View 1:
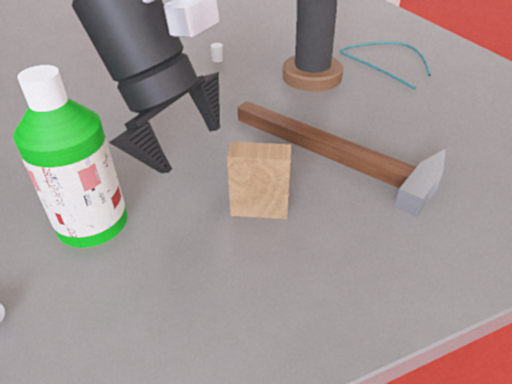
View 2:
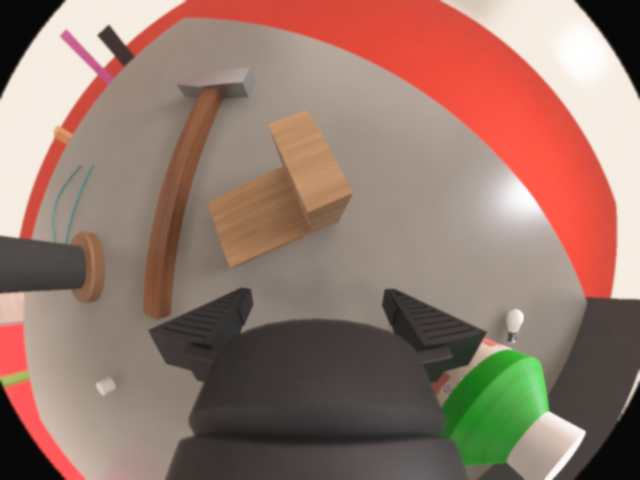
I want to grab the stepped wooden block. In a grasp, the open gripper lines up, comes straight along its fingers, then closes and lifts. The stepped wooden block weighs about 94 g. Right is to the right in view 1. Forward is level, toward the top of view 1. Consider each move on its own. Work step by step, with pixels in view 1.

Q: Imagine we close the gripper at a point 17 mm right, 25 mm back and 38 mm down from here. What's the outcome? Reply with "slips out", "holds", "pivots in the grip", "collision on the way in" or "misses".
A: Open fingertips: (188, 217) and (229, 174)
Their height above the table: 14 mm
Way in: a finger hits the bottle at (57, 72).
Answer: collision on the way in

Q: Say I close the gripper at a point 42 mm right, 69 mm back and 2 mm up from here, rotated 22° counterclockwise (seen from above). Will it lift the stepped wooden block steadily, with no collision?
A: Open fingertips: (223, 224) and (239, 168)
Their height above the table: 54 mm
Way in: a finger hits the stepped wooden block at (229, 147).
Answer: No.
